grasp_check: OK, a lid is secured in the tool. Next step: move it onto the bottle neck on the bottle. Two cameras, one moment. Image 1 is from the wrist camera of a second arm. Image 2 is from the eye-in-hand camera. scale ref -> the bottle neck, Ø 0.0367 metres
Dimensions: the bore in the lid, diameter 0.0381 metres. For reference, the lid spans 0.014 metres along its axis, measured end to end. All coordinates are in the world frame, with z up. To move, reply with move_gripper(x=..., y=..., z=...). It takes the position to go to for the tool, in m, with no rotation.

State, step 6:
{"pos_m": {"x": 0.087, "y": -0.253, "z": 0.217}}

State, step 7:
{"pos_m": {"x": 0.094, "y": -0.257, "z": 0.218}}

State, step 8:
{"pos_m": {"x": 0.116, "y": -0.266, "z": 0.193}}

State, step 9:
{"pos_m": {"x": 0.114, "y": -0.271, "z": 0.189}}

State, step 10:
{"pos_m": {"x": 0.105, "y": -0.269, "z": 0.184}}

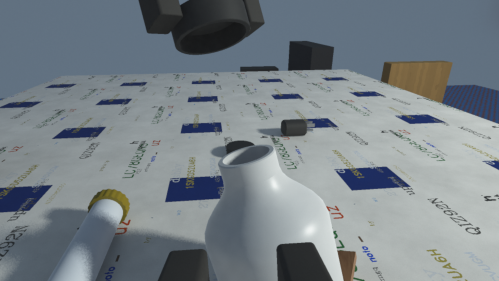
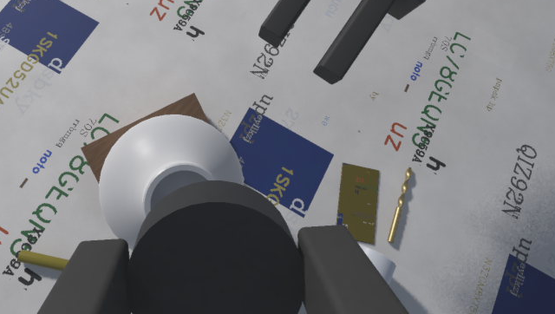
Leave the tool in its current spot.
move_gripper(x=0.105, y=-0.269, z=0.184)
